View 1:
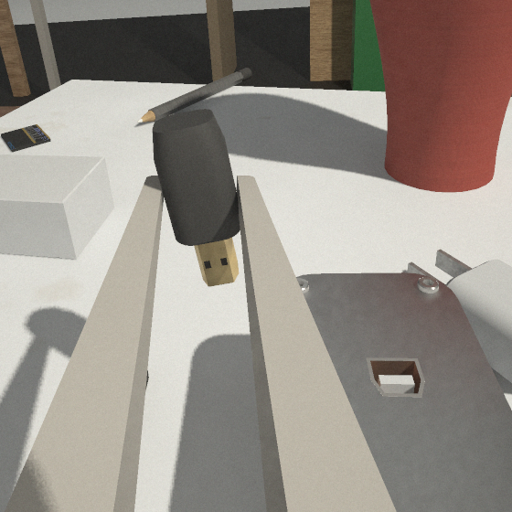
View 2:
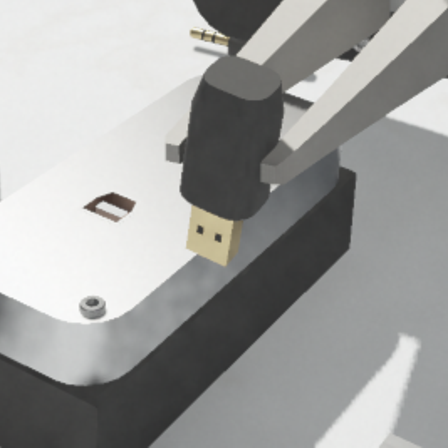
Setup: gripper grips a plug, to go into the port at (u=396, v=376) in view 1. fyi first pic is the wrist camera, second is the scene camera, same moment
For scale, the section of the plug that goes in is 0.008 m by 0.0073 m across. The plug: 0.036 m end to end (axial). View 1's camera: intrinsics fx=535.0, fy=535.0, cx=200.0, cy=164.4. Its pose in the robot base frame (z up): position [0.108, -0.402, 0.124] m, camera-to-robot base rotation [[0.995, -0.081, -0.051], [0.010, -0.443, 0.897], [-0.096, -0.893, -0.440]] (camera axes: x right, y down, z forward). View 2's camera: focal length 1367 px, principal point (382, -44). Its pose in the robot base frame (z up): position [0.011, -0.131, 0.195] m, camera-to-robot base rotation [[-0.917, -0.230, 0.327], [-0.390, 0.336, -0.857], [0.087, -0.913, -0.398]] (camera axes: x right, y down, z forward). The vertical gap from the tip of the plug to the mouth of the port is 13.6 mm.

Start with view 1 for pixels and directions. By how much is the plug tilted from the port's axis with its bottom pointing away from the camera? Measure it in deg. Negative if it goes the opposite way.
-2

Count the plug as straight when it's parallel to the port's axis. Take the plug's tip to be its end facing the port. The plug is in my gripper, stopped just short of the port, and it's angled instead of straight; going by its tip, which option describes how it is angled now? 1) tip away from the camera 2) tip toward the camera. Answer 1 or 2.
2

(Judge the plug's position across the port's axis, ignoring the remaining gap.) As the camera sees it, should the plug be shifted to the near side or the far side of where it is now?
the near side

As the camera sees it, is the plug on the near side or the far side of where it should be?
the far side

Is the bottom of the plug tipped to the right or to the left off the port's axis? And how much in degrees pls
right, 8°

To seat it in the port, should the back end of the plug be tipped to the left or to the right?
right

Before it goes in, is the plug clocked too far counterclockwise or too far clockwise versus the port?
counterclockwise

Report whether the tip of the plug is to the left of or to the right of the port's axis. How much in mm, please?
left, 35.5 mm

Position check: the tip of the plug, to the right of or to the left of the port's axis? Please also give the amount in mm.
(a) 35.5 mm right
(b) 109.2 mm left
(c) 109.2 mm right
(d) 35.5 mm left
d
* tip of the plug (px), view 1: (221, 275)
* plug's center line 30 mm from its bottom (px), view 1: (190, 150)
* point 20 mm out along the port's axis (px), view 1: (403, 296)
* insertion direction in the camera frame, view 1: [0.10, 0.89, 0.44]
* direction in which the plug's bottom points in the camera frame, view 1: [0.22, 0.90, 0.38]
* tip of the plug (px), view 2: (215, 246)
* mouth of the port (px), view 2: (111, 206)
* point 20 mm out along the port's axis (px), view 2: (112, 119)
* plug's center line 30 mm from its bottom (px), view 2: (237, 109)
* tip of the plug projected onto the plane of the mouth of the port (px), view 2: (212, 309)
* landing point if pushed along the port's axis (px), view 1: (225, 322)
